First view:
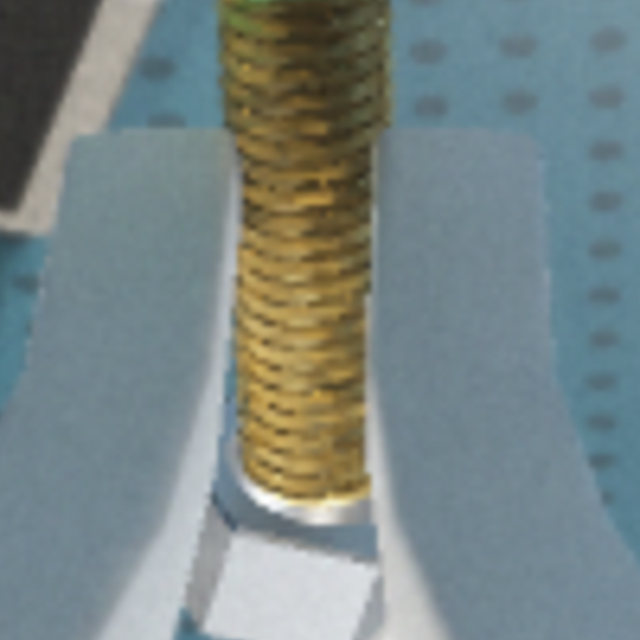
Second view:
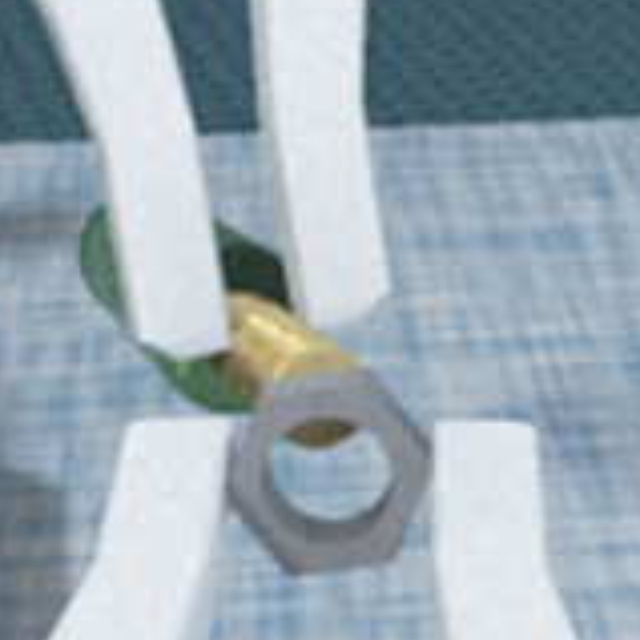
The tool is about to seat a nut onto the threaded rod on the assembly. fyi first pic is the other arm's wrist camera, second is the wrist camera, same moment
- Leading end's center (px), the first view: (311, 468)
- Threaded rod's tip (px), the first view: (319, 460)
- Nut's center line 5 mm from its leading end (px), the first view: (286, 542)
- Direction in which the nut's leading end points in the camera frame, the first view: [0.28, -0.81, -0.52]
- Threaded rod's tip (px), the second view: (320, 399)
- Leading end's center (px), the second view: (332, 458)
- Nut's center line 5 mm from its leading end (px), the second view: (328, 475)
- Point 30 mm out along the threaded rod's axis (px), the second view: (442, 500)
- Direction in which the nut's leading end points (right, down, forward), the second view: [0.01, -0.23, 0.97]
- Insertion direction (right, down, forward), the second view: [-0.28, -0.22, 0.93]
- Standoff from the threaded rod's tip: 3.6 mm
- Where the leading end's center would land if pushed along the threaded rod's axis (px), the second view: (320, 447)
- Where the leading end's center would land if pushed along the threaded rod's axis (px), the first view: (309, 414)

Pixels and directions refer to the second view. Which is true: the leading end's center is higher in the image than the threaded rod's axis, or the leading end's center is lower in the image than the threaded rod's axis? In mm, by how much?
3.7 mm lower

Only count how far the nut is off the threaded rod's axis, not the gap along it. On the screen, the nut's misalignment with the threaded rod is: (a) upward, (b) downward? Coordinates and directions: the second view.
(b) downward

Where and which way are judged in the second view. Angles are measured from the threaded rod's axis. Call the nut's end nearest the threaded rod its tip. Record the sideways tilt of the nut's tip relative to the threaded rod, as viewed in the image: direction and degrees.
Right, 17°

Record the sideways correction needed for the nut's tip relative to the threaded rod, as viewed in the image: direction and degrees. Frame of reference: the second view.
Left, 17°
